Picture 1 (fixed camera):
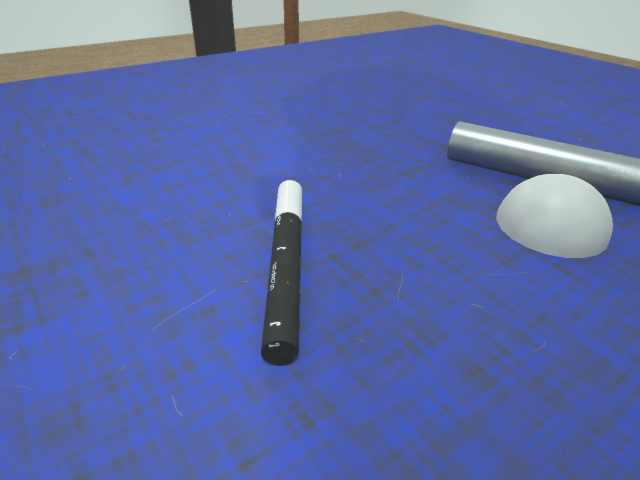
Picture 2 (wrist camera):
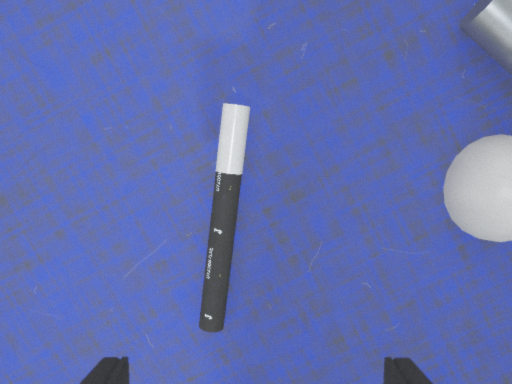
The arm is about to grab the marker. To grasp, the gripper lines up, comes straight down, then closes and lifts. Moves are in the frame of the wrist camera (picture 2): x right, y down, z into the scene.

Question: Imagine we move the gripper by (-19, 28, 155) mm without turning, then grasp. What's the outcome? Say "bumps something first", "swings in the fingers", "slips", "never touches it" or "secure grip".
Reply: secure grip

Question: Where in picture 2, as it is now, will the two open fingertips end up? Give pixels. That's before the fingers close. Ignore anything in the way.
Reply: (172, 313) and (282, 313)

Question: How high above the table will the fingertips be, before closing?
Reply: 5 mm

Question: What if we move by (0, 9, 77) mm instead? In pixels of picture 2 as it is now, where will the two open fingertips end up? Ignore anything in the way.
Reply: (179, 319) and (332, 320)

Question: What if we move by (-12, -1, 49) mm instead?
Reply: (136, 317) and (315, 317)

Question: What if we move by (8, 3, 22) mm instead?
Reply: (174, 351) and (389, 352)

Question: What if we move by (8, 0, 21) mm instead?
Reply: (172, 344) and (387, 344)
